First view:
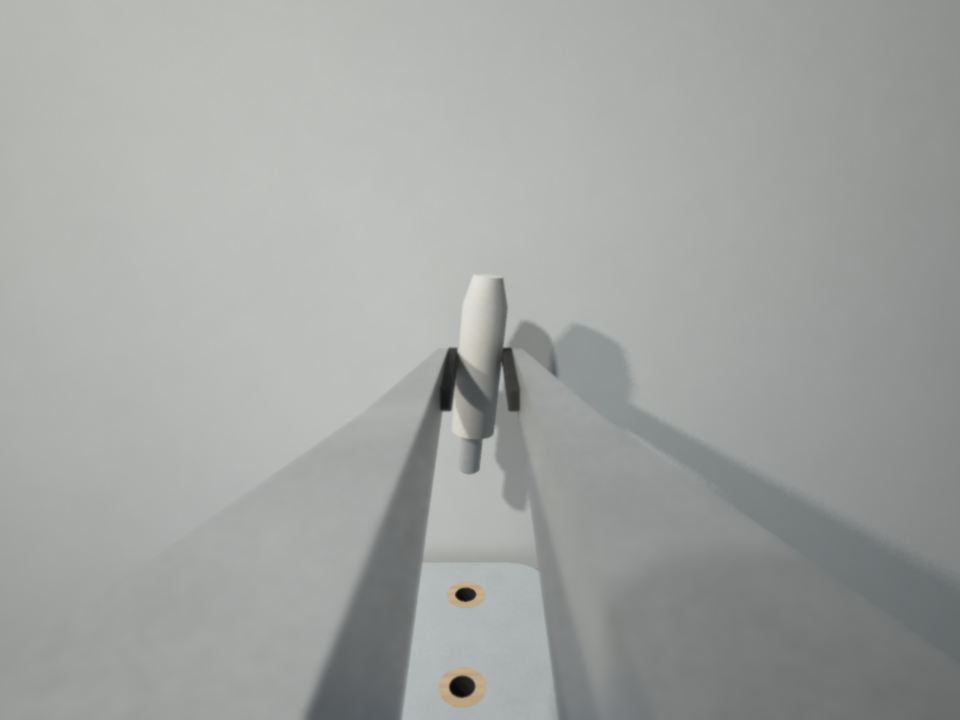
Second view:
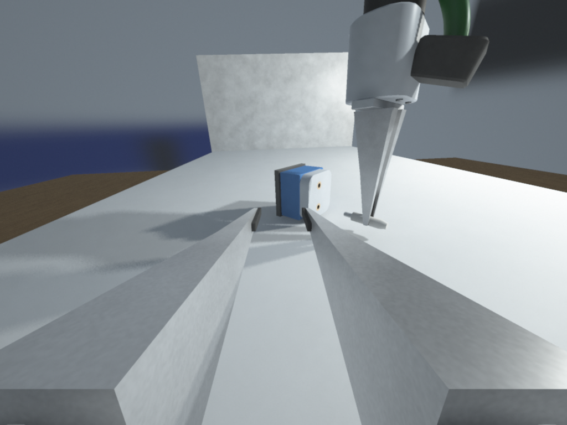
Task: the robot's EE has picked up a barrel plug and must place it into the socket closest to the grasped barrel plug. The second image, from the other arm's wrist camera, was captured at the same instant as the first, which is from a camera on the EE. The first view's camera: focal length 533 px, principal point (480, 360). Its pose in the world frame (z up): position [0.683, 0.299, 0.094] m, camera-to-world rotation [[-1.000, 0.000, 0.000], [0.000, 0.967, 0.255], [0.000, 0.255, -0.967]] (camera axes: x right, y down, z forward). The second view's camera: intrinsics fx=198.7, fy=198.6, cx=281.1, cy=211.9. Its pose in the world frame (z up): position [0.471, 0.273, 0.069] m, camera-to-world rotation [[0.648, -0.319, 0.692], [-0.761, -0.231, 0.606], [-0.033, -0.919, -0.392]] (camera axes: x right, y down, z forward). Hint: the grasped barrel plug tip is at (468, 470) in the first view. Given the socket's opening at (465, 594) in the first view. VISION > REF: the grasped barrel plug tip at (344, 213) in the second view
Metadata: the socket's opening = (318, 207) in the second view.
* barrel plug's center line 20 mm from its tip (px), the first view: (476, 396)
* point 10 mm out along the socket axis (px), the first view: (465, 562)
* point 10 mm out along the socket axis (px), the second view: (325, 208)
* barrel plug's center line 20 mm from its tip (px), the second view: (360, 218)
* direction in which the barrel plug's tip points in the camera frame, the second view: [-0.69, -0.26, 0.67]
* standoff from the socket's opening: 36.8 mm
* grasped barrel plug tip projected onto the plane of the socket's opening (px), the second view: (317, 207)
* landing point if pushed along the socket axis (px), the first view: (469, 594)
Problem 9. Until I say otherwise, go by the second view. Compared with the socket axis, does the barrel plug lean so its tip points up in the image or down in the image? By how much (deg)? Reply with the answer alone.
2° up
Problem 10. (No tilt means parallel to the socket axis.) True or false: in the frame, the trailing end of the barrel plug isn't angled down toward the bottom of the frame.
False
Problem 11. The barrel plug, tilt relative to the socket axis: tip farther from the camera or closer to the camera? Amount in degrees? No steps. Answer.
5° farther
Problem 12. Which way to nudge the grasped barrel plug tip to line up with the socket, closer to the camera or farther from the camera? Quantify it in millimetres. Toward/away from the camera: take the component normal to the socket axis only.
0.9 mm farther
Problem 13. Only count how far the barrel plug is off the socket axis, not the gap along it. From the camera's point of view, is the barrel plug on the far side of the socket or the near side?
The near side
